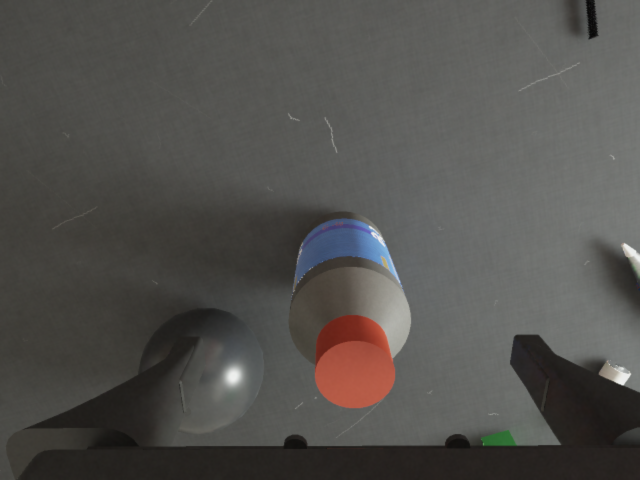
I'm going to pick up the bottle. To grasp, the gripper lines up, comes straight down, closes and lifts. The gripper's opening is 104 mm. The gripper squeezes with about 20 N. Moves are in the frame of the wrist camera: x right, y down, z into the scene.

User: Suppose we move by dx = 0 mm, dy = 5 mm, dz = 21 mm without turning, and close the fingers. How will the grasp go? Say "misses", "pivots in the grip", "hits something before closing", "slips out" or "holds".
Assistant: holds

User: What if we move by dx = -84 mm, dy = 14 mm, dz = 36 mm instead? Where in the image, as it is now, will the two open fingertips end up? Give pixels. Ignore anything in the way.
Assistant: [29, 362] and [273, 360]

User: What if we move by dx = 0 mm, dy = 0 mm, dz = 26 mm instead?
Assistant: [222, 334] and [482, 332]

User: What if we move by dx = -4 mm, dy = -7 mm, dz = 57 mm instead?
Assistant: [228, 306] and [449, 304]

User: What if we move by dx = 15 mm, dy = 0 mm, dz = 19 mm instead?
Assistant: [256, 338] and [528, 337]

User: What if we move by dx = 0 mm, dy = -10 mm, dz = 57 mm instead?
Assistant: [237, 299] and [457, 297]

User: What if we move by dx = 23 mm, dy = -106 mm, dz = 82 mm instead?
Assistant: [289, 112] and [486, 109]

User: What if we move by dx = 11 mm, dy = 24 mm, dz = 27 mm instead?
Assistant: [250, 393] and [509, 392]
